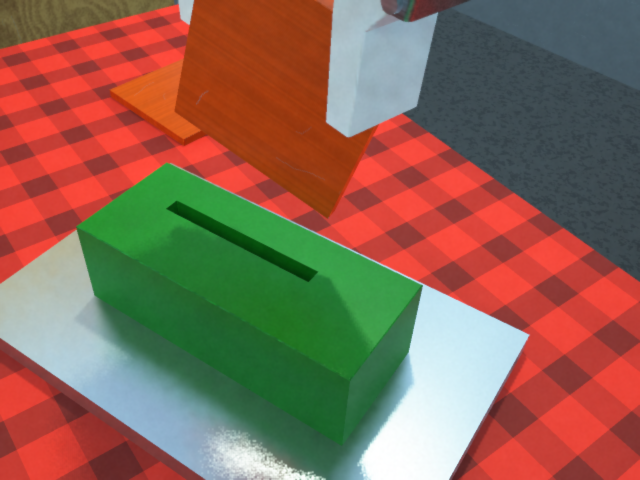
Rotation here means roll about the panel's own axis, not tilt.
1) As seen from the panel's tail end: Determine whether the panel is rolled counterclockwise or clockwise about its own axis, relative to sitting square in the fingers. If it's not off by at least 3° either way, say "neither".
Counterclockwise
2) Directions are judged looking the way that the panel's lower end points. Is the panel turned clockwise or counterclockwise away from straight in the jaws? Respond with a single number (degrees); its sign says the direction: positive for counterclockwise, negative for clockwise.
+21
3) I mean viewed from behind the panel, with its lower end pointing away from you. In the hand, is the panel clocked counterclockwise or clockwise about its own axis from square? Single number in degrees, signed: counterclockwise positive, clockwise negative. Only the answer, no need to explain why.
+21
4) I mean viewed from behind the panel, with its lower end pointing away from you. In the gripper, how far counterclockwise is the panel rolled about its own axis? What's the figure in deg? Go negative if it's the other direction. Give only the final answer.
+21
